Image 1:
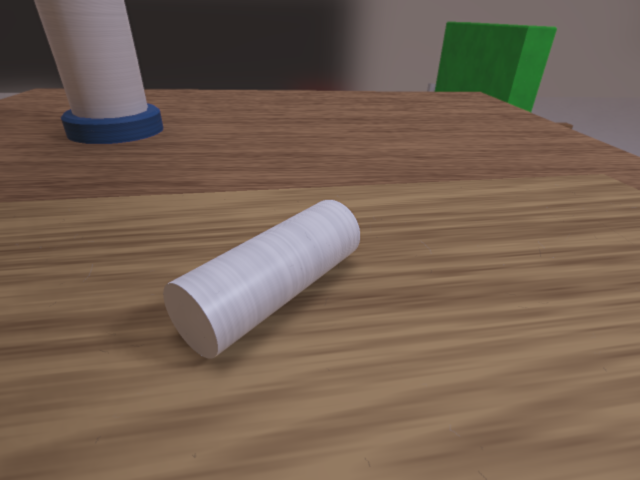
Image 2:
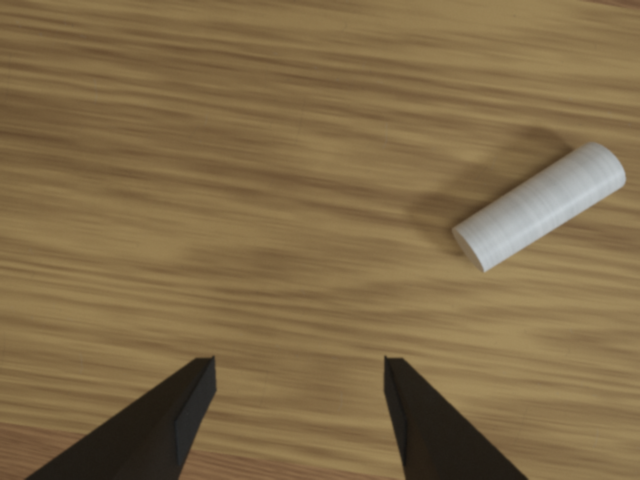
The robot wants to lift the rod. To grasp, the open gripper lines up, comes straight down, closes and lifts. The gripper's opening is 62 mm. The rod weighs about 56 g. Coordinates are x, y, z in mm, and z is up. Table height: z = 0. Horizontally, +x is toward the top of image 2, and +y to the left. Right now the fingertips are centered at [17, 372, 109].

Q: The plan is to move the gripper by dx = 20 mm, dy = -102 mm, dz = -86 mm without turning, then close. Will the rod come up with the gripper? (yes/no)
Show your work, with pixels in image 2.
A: Open fingertips: [434, 267] and [546, 267]
Their height above the table: 23 mm
Way in: clear.
The fingers overlap it by 7 mm from their tips.
They meet a corner or a slope.
That's too steep for friction to hold.
Answer: no
